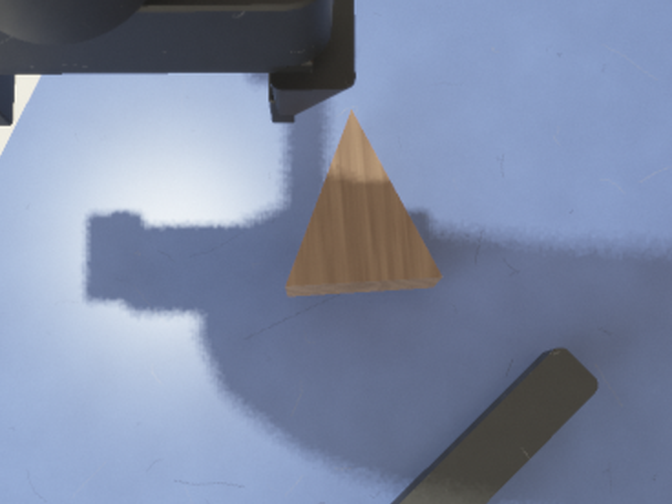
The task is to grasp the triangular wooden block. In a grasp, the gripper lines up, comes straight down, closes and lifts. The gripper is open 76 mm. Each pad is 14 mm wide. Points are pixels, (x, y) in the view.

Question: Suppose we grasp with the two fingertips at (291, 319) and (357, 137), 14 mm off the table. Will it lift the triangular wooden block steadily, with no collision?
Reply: No
